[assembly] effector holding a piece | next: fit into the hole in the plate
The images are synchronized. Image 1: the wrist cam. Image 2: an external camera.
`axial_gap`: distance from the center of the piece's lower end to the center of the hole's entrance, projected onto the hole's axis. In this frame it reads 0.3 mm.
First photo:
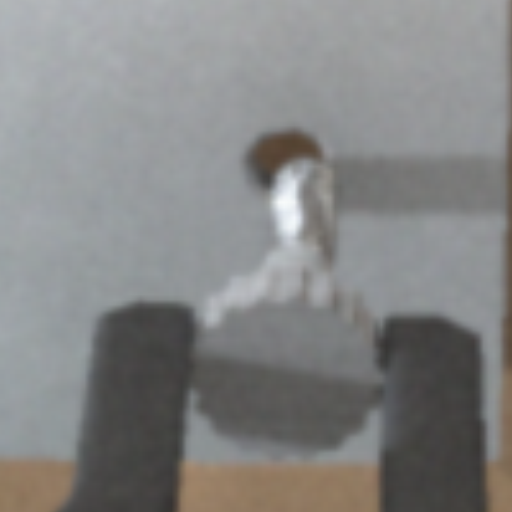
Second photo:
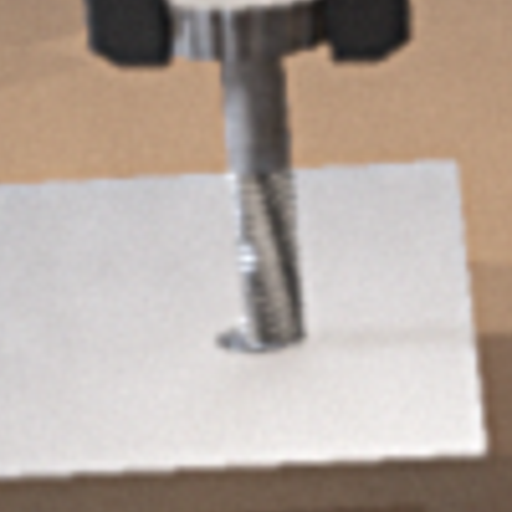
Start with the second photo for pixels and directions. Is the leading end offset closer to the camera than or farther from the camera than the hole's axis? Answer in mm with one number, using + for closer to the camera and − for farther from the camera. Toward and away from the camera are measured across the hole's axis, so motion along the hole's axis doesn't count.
+2

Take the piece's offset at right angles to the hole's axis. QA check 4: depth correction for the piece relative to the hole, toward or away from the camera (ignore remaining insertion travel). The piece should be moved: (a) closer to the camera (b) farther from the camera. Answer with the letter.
b

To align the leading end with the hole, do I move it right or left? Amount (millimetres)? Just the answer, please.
1 mm left

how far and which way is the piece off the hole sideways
1 mm right
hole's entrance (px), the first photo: (288, 168)
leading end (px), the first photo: (306, 187)
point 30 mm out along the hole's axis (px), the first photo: (271, 361)
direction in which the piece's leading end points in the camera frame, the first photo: [0.08, -0.32, 0.94]
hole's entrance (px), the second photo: (259, 338)
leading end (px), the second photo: (275, 340)
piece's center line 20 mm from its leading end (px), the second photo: (257, 122)
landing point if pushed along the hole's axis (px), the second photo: (275, 343)
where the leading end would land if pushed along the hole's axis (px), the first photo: (306, 185)

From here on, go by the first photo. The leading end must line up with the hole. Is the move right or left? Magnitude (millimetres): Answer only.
2 mm left

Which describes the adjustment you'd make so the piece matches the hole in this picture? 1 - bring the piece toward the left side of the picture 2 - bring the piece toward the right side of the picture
1
